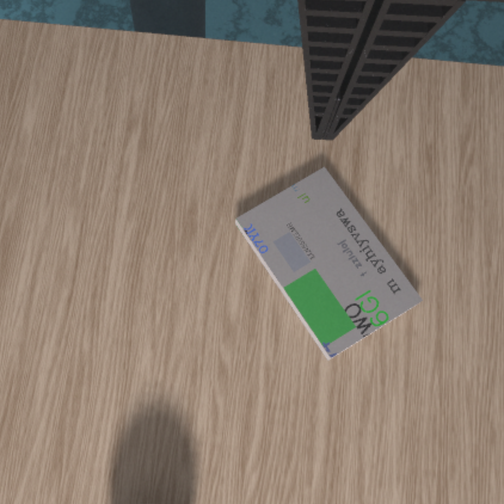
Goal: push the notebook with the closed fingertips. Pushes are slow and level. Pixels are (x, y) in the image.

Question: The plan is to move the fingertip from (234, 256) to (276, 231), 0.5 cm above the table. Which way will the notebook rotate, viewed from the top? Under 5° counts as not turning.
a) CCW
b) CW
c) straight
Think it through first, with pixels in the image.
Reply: In the image, it goes mostly right.
The center of mass is at (326, 260).
The push's line passes above the center of mass.
Pushing right, above the center of mass, turns it clockwise.
Answer: b
